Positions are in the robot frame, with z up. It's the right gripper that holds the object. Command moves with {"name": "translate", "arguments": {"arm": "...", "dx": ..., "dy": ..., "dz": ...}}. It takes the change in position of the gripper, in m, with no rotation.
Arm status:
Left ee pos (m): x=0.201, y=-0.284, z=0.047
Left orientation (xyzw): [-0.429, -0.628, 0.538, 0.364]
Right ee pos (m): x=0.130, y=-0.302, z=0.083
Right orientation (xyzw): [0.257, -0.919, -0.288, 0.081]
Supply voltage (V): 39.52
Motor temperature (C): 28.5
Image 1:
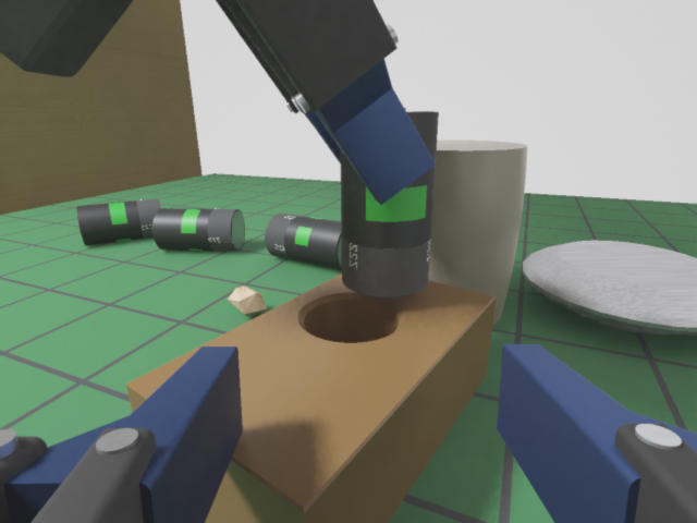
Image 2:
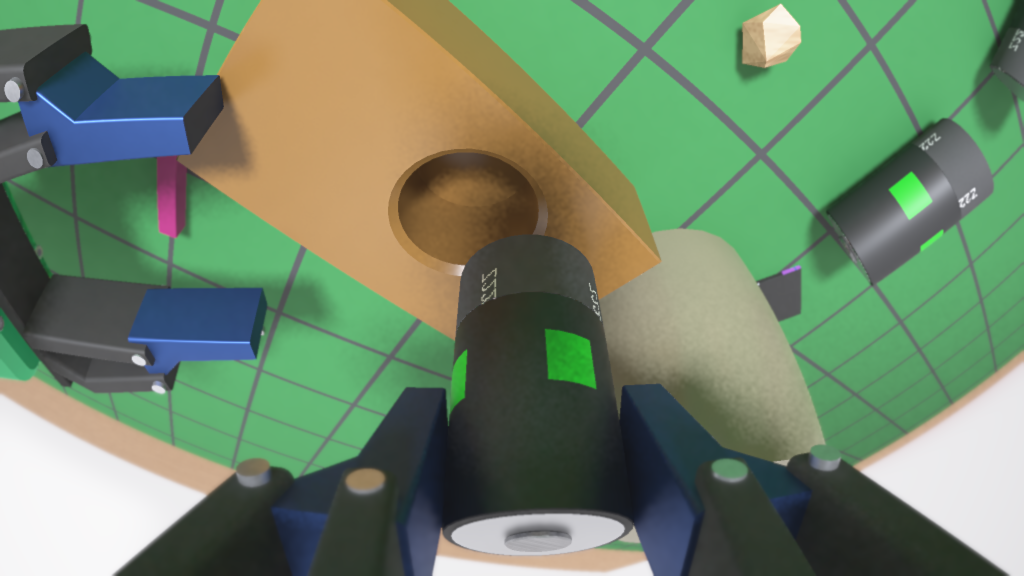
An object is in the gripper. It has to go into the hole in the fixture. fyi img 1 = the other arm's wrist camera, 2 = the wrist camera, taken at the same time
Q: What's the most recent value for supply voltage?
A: 39.52 V

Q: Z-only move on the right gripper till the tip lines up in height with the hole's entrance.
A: {"name": "translate", "arguments": {"arm": "right", "dx": 0.000, "dy": 0.000, "dz": -0.006}}

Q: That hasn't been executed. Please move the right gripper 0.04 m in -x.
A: {"name": "translate", "arguments": {"arm": "right", "dx": -0.040, "dy": 0.000, "dz": 0.000}}
